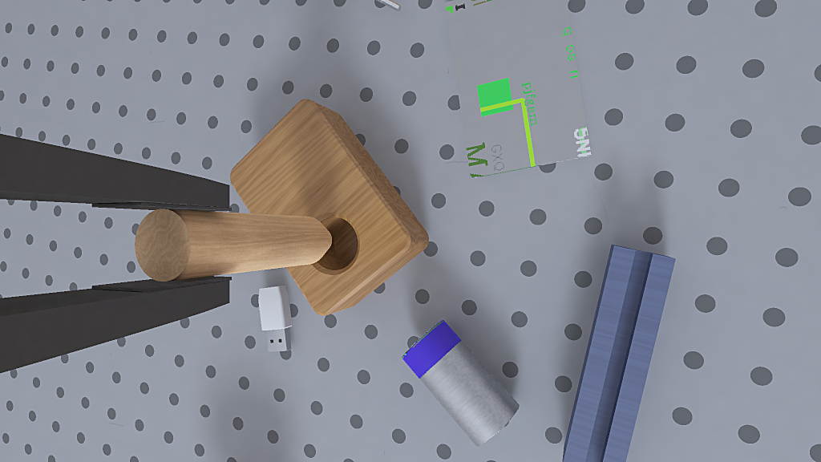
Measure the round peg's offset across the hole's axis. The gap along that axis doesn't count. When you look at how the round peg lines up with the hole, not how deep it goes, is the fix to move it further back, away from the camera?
No
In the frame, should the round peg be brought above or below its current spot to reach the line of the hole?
Below
